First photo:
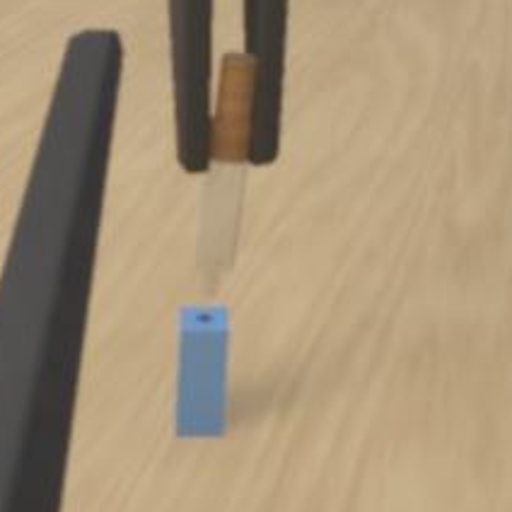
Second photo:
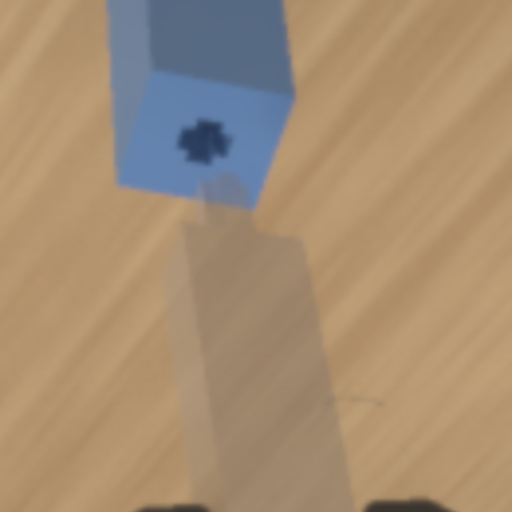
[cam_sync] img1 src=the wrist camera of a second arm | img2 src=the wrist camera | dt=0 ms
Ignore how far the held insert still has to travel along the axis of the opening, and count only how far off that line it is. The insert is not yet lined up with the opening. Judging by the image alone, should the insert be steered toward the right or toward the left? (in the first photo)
Toward the left
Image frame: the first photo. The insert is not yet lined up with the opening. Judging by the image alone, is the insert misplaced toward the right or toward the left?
Toward the right
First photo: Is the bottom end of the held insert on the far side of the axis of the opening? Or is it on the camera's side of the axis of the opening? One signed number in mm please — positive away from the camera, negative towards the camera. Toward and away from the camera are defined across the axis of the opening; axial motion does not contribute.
0.8
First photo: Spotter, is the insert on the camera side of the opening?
No
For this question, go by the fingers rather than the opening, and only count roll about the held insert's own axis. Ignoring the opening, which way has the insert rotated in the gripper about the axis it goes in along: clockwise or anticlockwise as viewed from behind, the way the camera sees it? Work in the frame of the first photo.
clockwise
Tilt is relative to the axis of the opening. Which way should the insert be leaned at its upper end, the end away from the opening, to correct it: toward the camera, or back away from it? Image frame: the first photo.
Back away from it
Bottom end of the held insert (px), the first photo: (208, 292)
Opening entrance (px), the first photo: (204, 318)
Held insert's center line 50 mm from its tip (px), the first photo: (233, 102)
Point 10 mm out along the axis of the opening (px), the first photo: (206, 281)
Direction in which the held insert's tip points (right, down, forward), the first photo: [-0.17, 0.93, 0.32]
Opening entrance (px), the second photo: (204, 142)
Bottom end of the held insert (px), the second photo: (220, 190)
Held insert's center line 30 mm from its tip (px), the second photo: (269, 484)
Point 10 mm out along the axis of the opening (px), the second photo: (212, 224)
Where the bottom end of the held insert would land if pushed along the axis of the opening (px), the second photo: (215, 136)
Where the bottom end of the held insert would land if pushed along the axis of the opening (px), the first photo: (207, 316)
